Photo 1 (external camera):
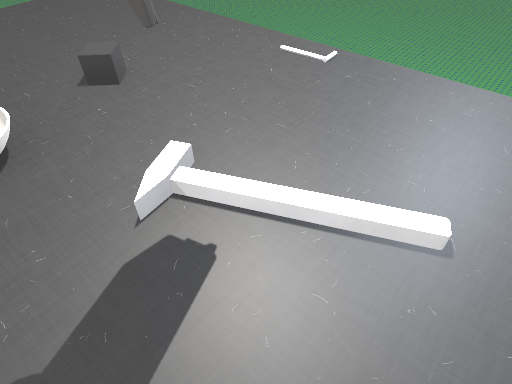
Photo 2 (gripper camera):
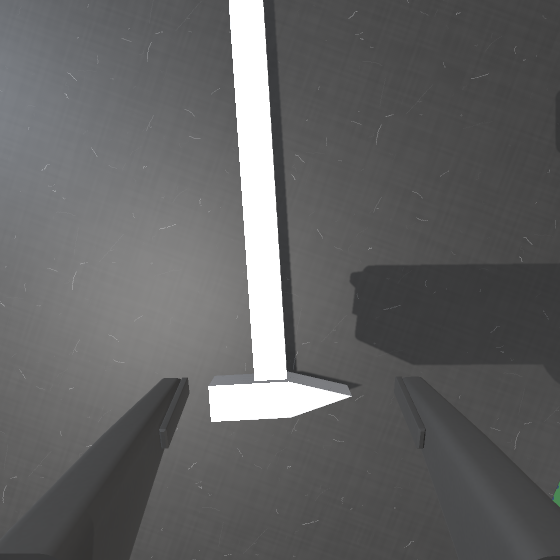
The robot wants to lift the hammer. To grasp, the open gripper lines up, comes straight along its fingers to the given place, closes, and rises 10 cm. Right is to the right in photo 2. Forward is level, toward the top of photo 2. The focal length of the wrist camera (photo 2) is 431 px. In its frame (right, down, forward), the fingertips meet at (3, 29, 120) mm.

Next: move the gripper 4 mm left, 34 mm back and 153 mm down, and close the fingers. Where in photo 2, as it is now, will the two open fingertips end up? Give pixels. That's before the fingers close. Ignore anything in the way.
(239, 364) and (329, 363)

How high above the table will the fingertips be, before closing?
13 mm

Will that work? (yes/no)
yes
